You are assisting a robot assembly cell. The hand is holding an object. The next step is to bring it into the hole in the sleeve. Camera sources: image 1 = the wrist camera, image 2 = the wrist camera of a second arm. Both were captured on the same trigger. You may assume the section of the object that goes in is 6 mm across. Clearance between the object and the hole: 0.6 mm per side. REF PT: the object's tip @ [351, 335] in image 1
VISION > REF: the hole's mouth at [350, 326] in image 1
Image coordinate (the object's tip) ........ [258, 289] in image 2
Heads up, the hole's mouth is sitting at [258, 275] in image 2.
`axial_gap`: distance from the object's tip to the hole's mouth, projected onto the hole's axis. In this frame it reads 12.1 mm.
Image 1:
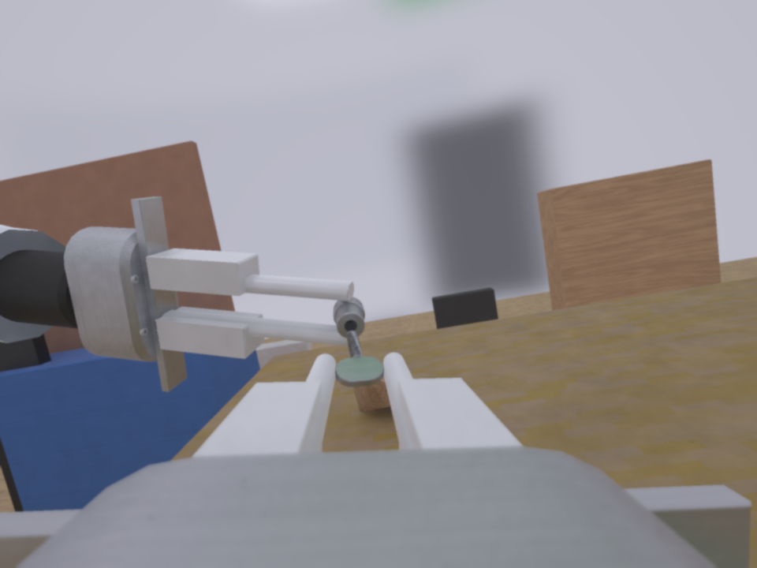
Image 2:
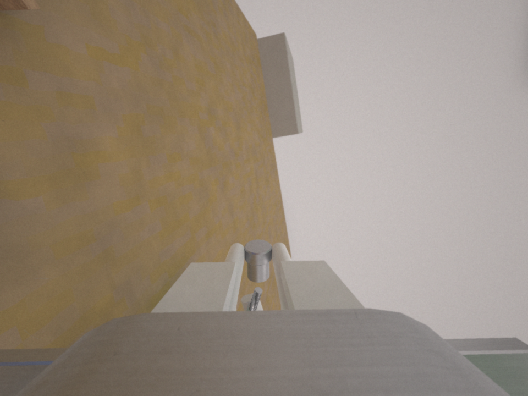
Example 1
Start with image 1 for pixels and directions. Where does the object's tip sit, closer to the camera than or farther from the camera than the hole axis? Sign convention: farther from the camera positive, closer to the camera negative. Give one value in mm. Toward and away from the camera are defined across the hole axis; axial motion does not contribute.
-0.1
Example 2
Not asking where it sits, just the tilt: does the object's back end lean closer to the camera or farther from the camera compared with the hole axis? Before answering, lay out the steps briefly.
Tip at [351, 335]
30 mm back along its center line: [360, 376]
If it were straight, that would be at [356, 362]
The difference has a component of 15.4 px farther from the camera
At about 1.98 px/mm, that's 15.4 / 1.98 = 7.8 mm
Its back end leans asin(7.8 / 30) = 15° that way, so its tip points closer to the camera
So: farther
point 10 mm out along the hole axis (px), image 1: [351, 333]
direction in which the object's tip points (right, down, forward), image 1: [-0.19, -0.52, 0.83]
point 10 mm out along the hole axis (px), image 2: [258, 287]
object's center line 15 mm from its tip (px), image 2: [253, 304]
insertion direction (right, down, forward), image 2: [0.00, -0.93, -0.38]
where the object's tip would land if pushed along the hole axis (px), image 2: [258, 275]
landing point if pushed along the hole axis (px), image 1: [350, 325]
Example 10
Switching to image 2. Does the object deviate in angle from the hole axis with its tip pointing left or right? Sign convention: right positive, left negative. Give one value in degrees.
15
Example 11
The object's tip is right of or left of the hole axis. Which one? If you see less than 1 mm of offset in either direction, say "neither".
neither
